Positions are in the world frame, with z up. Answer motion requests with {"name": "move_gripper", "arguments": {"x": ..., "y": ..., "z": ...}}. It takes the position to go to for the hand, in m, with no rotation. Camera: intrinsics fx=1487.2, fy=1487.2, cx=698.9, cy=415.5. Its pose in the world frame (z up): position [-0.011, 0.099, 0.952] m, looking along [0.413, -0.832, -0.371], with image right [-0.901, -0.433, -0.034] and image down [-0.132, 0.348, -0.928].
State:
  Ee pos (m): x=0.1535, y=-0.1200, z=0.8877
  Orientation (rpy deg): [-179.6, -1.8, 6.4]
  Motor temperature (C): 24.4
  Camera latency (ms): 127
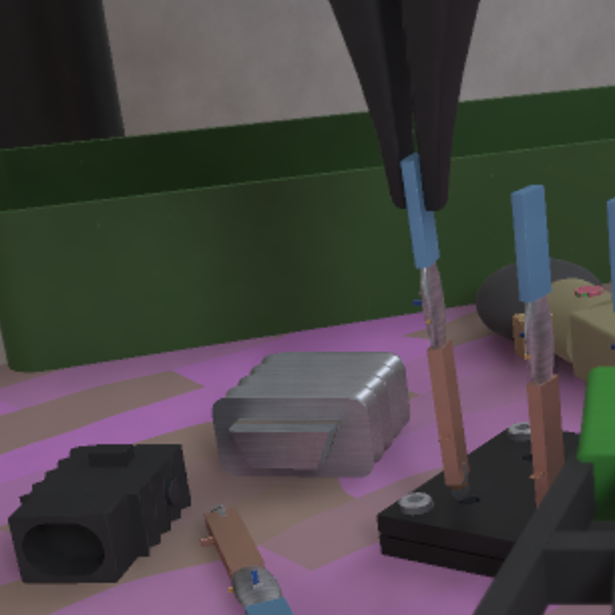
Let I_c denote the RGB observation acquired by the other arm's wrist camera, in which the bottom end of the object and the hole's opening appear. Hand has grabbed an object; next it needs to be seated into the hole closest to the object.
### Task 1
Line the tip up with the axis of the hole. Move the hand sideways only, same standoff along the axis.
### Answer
{"name": "move_gripper", "arguments": {"x": 0.1518, "y": -0.1206, "z": 0.8877}}
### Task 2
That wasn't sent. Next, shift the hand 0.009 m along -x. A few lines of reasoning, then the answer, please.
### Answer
Now at x=0.1535, y=-0.1200, z=0.8877
Move by x=-0.0090, y=0.0000, z=0.0000
x: 0.1535 - 0.0090 = 0.1445
y: -0.1200 + 0.0000 = -0.1200
z: 0.8877 + 0.0000 = 0.8877
Answer: {"name": "move_gripper", "arguments": {"x": 0.1445, "y": -0.1200, "z": 0.8877}}
